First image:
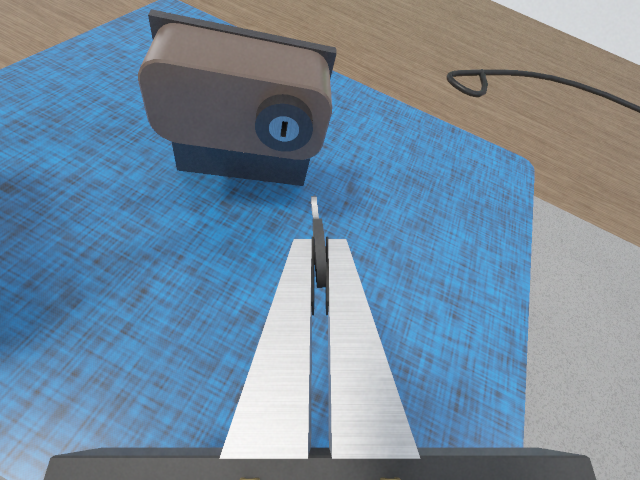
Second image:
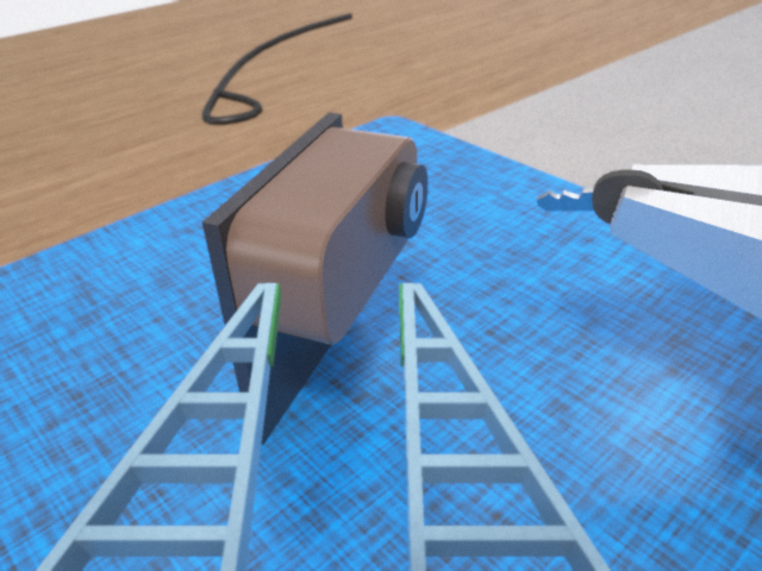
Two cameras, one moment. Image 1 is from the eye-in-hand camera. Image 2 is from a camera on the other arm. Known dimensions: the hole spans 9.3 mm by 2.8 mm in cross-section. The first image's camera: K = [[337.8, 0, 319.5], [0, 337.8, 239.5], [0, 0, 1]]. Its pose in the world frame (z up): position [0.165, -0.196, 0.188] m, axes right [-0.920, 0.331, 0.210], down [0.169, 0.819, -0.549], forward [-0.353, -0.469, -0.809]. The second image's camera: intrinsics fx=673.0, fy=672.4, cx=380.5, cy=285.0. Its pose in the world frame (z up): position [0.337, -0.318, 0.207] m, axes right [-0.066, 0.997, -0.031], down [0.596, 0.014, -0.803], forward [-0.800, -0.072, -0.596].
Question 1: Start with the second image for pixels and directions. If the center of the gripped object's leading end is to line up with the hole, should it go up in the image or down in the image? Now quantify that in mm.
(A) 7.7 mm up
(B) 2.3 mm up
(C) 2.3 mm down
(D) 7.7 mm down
D
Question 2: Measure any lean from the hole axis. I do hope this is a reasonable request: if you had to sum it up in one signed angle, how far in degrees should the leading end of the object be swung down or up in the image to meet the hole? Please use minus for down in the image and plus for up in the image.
+10°
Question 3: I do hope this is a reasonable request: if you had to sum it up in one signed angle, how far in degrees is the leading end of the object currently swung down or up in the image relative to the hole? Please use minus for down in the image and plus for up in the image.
-10°
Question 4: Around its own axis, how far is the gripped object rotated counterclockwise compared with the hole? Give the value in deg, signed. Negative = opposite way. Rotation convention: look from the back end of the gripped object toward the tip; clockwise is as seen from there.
12
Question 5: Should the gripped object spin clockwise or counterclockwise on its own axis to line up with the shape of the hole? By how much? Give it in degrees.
Clockwise, 12°
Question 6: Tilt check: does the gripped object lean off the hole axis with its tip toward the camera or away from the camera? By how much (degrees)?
Away, 5°
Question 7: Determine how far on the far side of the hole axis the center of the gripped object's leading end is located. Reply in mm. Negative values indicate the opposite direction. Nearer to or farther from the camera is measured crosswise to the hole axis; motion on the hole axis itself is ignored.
11.2
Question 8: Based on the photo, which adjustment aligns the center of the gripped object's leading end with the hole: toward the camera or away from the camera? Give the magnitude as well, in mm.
Toward, 11.2 mm
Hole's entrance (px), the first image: x=284, y=129
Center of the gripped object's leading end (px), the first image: x=313, y=198
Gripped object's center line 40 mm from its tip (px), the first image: x=321, y=271
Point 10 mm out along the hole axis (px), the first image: x=283, y=143
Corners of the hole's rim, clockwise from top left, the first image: x=282, y=120, x=288, y=121, x=285, y=137, x=280, y=136
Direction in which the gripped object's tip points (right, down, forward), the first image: [-0.08, -0.71, 0.70]
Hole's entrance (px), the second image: x=416, y=201
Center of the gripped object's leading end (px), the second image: x=537, y=200
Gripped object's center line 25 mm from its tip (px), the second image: x=608, y=199
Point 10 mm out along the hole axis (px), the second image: x=441, y=206
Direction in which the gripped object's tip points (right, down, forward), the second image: [-0.91, -0.03, 0.42]
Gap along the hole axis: 42.9 mm
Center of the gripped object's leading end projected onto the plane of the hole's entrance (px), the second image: x=427, y=183
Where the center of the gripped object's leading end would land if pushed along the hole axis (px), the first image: x=311, y=131
